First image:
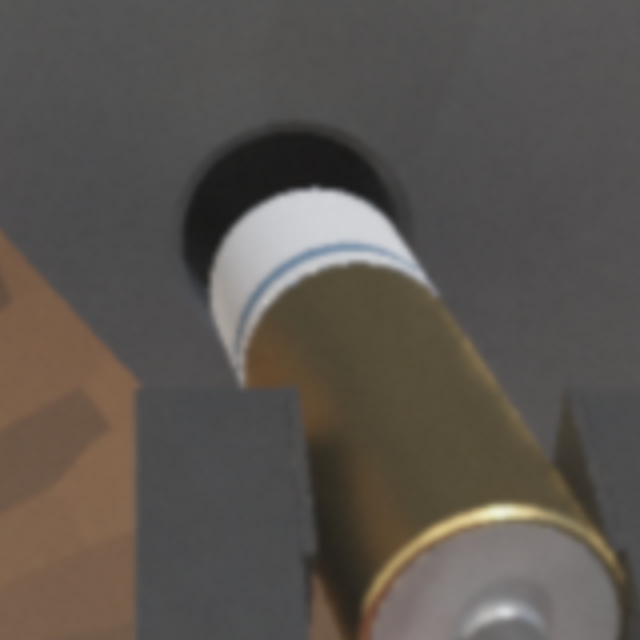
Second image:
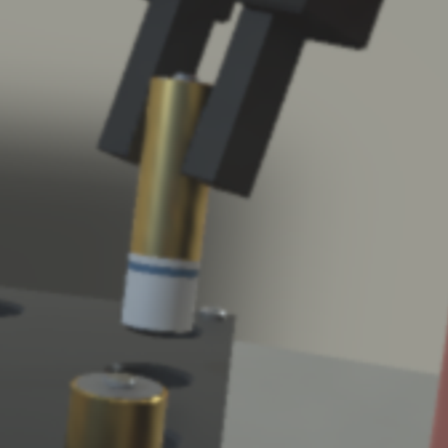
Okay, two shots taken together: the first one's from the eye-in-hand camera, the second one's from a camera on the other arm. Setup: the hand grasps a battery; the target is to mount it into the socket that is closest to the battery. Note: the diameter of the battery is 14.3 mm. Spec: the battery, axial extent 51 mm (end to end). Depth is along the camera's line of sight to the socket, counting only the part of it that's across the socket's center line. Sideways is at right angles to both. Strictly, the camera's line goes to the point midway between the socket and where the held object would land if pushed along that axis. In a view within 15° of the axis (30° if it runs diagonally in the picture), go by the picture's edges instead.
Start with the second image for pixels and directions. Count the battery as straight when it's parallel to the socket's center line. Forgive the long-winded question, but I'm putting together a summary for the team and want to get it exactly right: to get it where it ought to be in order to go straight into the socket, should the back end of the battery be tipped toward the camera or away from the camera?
Toward
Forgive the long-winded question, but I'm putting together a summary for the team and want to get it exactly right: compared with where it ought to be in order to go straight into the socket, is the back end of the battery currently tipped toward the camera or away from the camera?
Away
